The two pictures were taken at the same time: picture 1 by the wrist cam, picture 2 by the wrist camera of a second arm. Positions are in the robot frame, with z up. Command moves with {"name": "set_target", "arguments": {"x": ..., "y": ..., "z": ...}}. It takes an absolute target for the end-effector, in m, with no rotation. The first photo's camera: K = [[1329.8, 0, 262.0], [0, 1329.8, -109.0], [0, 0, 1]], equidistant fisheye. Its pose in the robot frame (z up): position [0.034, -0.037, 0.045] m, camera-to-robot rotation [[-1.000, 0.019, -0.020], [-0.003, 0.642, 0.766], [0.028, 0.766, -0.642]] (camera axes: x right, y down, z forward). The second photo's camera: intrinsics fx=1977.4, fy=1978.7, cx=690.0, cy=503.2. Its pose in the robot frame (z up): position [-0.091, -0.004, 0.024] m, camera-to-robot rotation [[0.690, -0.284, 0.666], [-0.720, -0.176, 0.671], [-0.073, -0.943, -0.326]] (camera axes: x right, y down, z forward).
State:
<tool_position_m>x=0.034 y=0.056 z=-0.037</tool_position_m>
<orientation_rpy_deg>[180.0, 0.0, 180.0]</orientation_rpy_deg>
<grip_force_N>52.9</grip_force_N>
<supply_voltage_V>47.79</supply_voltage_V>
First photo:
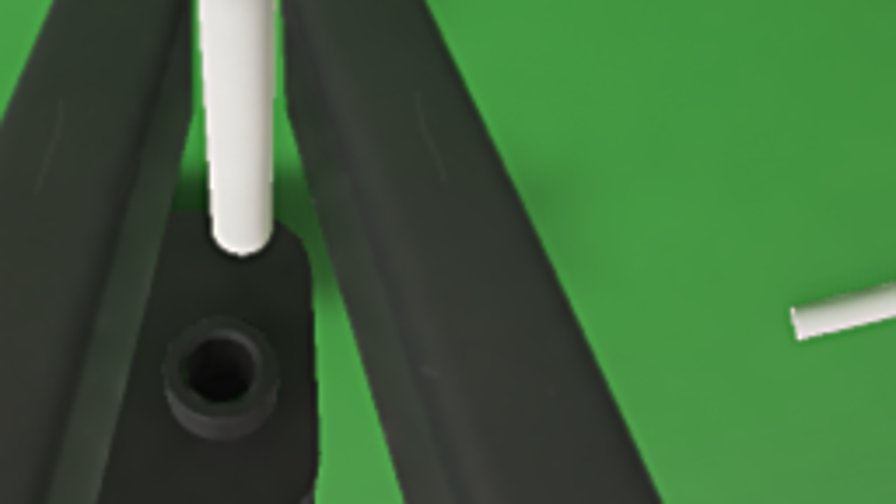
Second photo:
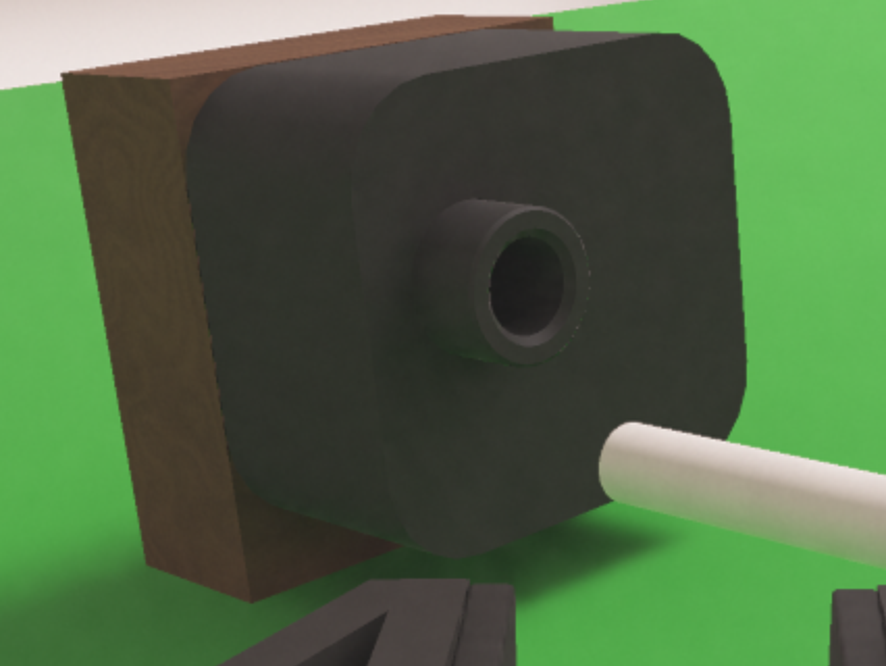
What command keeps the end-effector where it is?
{"name": "set_target", "arguments": {"x": 0.034, "y": 0.056, "z": -0.037}}
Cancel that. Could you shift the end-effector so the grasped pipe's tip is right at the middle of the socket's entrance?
{"name": "set_target", "arguments": {"x": 0.038, "y": 0.072, "z": -0.022}}
